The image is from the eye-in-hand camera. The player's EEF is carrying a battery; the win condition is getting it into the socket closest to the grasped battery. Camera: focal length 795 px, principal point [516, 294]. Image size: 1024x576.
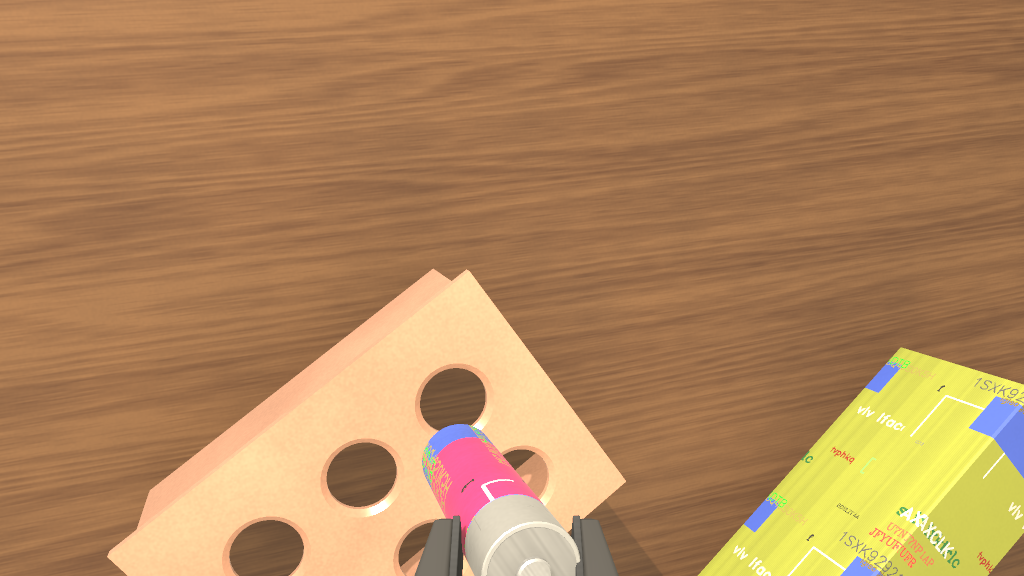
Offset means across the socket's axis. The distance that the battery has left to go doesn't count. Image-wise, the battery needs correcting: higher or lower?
Higher
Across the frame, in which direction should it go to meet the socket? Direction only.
right
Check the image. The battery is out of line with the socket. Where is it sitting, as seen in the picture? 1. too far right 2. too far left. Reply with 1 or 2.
2
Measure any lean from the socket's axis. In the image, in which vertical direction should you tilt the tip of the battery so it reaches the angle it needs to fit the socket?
Up
